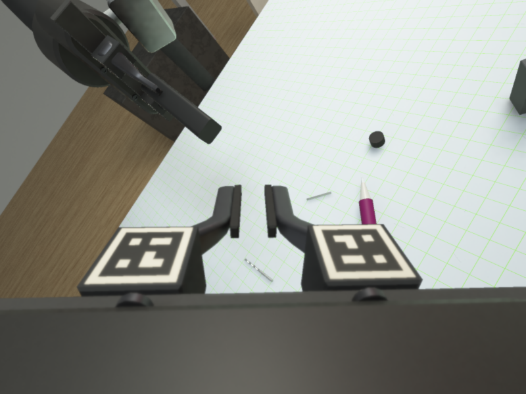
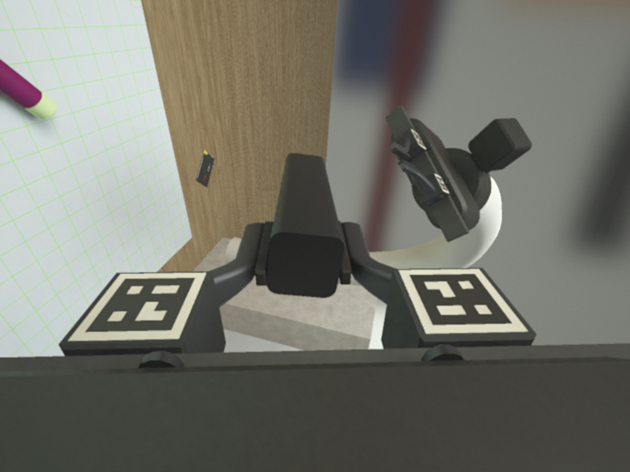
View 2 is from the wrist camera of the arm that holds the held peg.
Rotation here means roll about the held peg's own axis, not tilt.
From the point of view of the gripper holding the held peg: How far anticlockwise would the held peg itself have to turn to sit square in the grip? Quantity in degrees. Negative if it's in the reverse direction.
7.0
